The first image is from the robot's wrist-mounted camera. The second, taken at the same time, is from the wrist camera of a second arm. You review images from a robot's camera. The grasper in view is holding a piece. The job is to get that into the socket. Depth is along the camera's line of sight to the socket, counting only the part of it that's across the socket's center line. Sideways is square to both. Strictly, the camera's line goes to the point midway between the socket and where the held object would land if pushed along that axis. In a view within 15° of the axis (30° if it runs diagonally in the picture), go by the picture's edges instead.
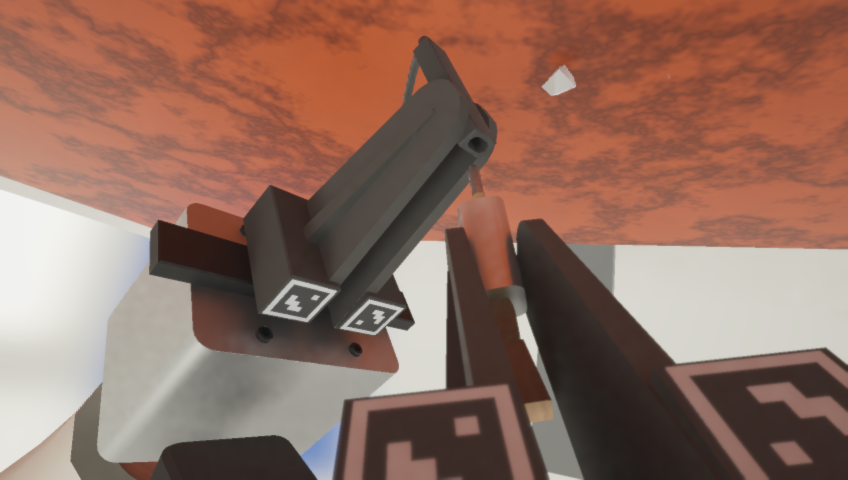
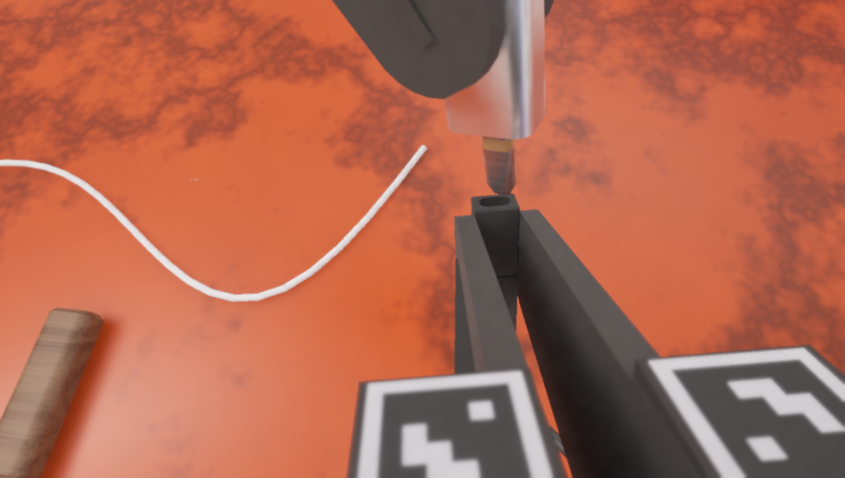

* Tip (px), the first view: (473, 168)
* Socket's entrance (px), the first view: (478, 144)
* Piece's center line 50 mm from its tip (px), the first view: (509, 351)
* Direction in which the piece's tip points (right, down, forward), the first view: [-0.09, -0.81, 0.58]
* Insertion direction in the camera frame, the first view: [-0.28, -0.76, 0.59]
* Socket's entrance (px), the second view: (494, 201)
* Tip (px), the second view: (502, 191)
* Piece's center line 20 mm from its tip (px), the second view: (494, 98)
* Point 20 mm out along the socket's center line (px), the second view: (494, 107)
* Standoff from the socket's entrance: 4.6 mm
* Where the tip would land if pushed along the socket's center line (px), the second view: (501, 211)
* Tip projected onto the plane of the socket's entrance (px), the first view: (467, 157)

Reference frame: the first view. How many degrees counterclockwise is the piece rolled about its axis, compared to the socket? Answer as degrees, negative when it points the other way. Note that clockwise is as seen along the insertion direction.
-30

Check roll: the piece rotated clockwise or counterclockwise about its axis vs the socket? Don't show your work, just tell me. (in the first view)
Clockwise

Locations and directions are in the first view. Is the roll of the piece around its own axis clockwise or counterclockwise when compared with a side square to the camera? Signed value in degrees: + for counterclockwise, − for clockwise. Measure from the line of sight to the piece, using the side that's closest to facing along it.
1

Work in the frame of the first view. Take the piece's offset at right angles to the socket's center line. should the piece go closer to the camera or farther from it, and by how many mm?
closer to the camera, 2.2 mm

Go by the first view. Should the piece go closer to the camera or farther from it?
Closer

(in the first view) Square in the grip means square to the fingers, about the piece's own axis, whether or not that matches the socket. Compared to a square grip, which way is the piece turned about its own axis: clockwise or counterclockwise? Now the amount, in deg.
Counterclockwise, 10 deg
